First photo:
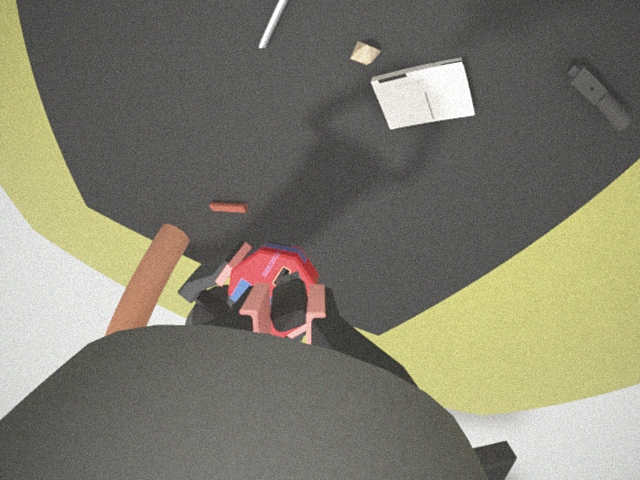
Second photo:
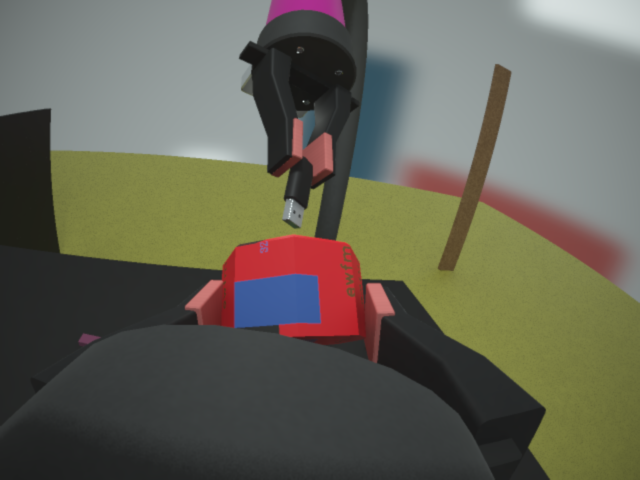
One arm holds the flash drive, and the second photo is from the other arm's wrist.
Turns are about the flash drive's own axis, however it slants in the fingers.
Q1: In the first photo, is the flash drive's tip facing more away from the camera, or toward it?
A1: Away
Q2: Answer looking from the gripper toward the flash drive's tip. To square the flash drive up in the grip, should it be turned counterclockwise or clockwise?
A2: Clockwise
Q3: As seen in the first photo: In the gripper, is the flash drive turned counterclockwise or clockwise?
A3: Counterclockwise
